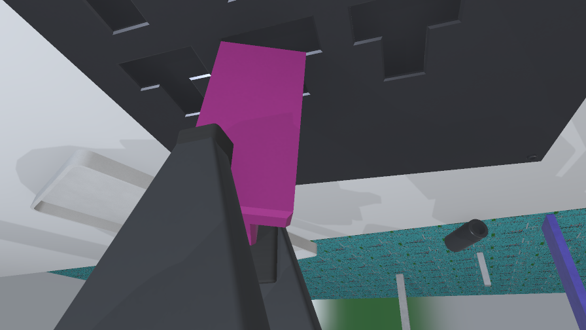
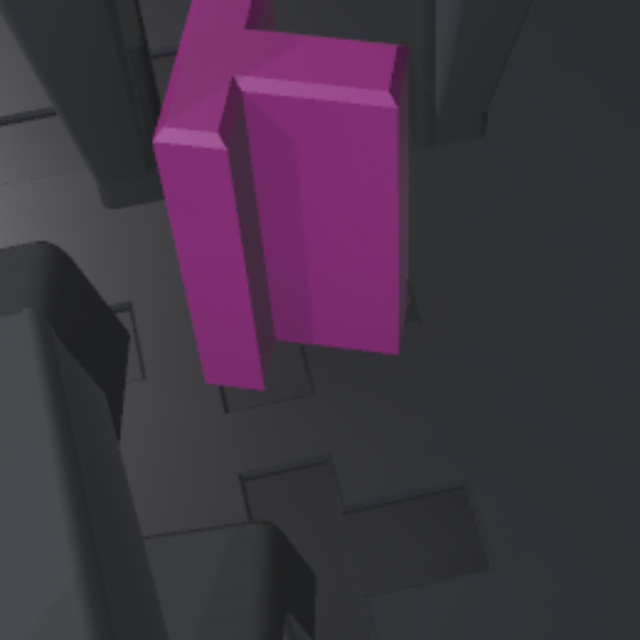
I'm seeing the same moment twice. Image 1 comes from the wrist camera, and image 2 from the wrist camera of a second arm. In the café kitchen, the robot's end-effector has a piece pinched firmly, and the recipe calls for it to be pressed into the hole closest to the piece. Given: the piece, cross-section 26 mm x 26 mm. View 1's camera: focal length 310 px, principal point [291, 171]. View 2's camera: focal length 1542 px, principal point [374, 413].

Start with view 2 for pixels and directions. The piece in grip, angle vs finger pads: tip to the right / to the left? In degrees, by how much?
0.3° right
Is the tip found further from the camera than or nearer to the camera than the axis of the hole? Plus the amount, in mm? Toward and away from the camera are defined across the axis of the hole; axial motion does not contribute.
5.4 mm nearer
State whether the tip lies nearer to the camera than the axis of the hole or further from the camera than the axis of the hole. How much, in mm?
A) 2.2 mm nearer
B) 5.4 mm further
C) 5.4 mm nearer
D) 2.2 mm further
C
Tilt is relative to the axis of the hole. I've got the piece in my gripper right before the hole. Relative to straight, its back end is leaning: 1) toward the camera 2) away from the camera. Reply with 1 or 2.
1
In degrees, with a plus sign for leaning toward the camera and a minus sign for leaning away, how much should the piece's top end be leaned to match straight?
-1.7°
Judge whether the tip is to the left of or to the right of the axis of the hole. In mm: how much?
0.5 mm right
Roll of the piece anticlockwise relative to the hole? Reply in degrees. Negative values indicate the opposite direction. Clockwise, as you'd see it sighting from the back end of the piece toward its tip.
-22.0
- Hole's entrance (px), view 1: [279, 66]
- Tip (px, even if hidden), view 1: [263, 76]
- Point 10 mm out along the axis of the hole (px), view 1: [277, 87]
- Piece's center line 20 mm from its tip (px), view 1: [255, 122]
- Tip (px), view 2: [313, 320]
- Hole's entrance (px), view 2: [308, 304]
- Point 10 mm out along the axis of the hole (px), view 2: [305, 264]
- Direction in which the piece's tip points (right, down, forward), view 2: [0.02, 0.49, 0.87]
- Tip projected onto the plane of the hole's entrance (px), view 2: [314, 334]
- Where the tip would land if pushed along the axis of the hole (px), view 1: [264, 69]
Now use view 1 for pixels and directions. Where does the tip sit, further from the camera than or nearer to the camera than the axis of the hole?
Further
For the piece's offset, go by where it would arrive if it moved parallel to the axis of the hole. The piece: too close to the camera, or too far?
Too far
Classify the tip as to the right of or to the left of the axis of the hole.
Left
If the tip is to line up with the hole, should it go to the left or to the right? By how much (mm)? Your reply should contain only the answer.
5.1 mm right
